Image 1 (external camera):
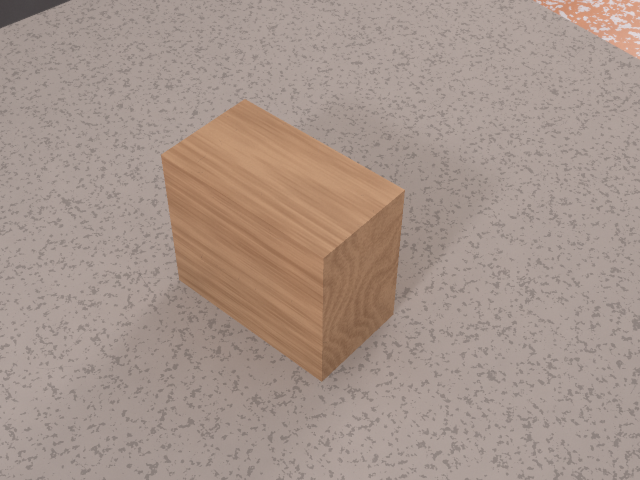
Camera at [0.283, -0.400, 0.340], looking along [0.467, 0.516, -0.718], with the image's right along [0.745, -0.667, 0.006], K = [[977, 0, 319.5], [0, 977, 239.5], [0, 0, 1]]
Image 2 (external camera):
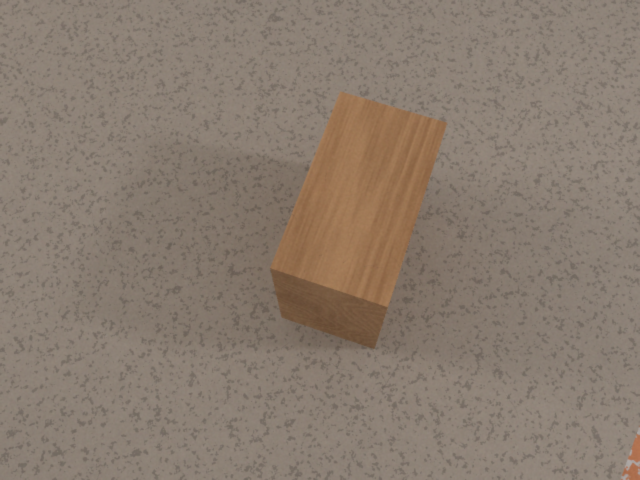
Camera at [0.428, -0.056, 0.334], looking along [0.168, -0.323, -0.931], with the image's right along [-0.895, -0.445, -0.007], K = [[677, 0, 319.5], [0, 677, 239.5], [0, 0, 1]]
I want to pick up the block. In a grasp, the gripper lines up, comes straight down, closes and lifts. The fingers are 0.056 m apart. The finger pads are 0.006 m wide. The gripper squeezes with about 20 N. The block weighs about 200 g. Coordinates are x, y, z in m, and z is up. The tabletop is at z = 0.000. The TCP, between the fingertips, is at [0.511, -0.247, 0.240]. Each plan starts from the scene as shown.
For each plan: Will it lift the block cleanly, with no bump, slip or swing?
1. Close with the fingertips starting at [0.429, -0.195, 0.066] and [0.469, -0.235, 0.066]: No.
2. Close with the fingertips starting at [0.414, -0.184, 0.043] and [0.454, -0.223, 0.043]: No.
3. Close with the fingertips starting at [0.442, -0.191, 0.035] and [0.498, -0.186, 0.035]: Yes.
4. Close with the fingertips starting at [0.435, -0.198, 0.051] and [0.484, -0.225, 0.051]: No.
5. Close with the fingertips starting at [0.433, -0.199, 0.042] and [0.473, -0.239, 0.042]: No.
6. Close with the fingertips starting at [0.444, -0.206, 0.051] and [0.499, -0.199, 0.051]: Yes.
